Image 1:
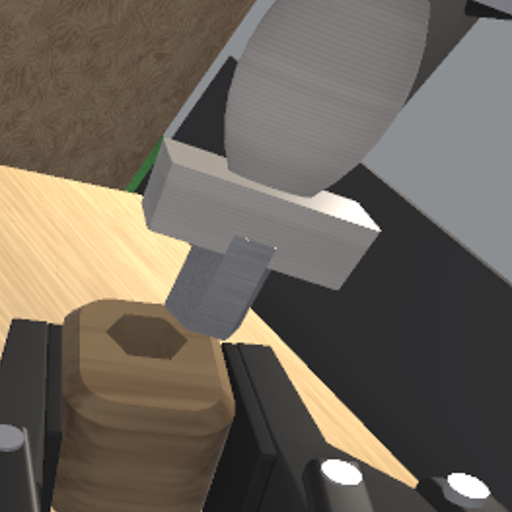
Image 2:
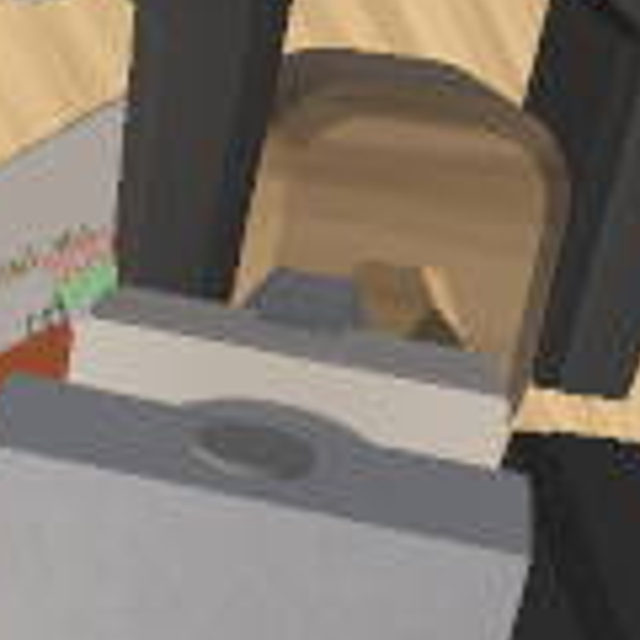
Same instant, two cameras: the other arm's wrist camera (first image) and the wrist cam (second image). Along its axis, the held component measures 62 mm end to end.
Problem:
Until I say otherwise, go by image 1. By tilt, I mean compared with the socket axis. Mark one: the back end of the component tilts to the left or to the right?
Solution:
right

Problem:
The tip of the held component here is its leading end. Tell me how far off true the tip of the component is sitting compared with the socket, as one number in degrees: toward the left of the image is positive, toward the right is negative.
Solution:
11°

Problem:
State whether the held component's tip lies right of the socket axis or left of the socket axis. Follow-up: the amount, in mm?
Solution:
Right, 7 mm

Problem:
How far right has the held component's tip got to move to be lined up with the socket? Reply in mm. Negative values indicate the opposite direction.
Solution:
-7

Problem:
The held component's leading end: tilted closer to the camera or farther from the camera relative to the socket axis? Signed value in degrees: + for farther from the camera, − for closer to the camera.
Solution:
-7

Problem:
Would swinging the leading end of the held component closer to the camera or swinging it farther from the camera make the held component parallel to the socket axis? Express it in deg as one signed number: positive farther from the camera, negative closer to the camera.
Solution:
7
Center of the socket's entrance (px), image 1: [146, 336]
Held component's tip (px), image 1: [200, 318]
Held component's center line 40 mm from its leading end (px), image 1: [338, 49]
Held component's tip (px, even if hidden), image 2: [302, 334]
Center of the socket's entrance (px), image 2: [386, 331]
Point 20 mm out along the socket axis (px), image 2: [436, 402]
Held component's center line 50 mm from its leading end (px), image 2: [229, 590]
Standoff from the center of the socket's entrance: 4 mm
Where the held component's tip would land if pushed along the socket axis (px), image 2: [295, 322]
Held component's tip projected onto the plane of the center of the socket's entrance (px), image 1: [194, 340]
